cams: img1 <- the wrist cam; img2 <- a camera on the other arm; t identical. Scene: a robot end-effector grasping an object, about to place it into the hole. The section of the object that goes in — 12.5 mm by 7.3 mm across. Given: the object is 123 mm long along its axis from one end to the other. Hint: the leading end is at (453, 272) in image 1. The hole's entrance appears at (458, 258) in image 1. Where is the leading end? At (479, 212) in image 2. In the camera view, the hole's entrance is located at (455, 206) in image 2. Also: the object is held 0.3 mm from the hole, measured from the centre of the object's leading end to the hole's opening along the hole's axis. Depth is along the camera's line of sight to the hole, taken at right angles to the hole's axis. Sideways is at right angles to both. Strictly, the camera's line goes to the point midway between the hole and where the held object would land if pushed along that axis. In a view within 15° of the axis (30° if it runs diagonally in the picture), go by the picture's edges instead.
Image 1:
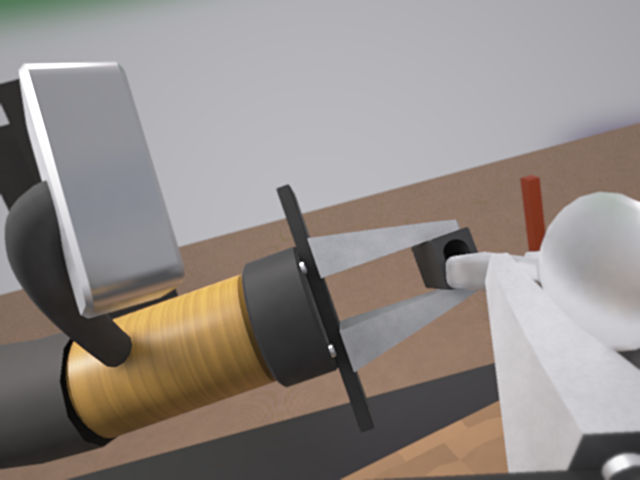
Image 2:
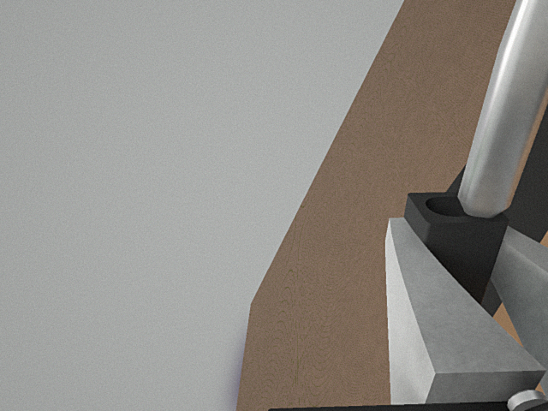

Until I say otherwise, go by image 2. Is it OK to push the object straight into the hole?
Not yet. Swing the object's back end 2.4° further from the camera, pivoting on its leading end. Roll it 16.7° anticlockwise, as seen from its back end. Move the object 6.0 mm to the left and 1.3 mm further from the camera. Then push it straight in.
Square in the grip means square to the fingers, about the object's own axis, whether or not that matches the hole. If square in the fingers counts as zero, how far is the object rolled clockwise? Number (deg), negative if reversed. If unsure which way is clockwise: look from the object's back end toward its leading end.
0.0
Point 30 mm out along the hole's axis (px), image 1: (485, 254)
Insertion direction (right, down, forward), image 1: [0.00, 0.09, 1.00]
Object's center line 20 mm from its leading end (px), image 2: (501, 143)
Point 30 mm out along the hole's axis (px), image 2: (482, 96)
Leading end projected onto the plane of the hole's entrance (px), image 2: (479, 213)
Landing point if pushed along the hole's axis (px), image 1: (452, 272)
